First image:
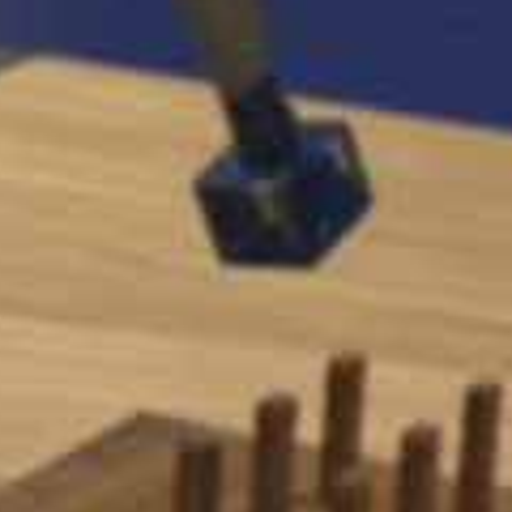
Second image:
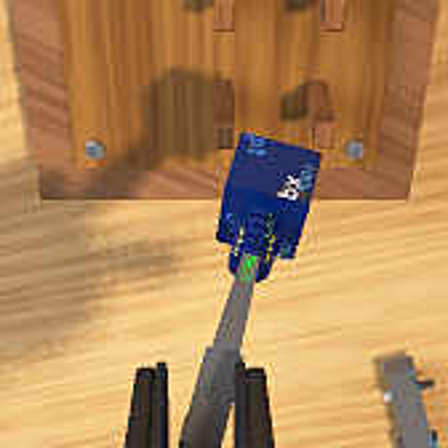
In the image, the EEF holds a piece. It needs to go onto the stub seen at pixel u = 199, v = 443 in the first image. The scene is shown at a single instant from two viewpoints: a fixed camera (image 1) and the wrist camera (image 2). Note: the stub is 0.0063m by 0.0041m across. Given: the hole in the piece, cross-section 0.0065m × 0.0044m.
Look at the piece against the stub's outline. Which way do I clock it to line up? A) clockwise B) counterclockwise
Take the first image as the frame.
B
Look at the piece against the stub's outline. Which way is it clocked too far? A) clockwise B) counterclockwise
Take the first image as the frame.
A
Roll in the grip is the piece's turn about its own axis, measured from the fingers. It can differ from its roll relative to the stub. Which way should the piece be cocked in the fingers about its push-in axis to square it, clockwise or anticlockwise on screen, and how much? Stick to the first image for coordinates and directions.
anticlockwise, 6°
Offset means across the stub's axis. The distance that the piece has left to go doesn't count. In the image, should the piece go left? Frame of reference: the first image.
Yes
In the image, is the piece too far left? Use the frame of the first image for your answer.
No
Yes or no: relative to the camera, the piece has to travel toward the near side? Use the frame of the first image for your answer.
Yes
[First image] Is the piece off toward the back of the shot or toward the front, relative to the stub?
Toward the back
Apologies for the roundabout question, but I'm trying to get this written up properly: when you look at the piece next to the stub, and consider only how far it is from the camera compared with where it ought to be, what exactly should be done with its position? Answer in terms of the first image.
Move it closer to the camera
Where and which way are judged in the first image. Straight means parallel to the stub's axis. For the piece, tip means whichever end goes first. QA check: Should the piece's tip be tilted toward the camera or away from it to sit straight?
The tip should be tilted 14° toward the camera.
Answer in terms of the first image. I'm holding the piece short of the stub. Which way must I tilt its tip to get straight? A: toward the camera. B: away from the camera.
A
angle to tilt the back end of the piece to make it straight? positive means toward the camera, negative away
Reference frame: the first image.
-14°
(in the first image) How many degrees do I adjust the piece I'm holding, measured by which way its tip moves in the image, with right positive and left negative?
-20°
